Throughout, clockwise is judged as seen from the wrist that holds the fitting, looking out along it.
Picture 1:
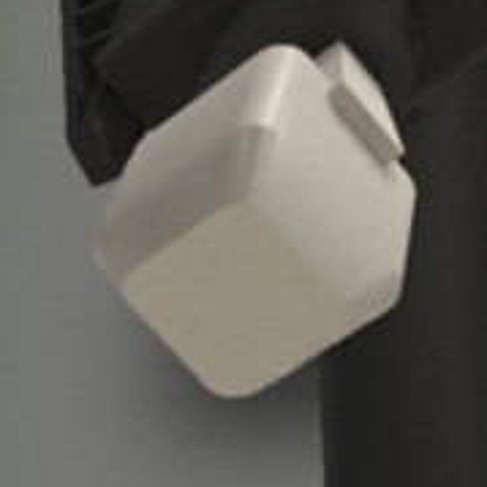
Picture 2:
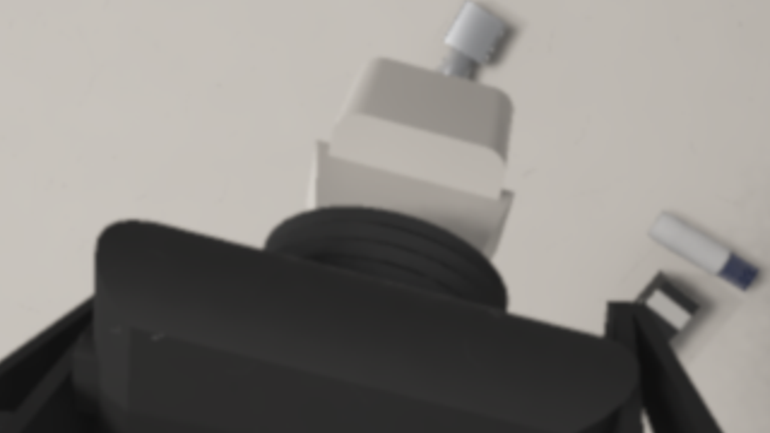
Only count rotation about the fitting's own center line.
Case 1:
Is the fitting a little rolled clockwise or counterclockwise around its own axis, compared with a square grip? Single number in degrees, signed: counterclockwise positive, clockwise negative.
-14

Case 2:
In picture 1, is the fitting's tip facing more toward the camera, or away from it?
Toward
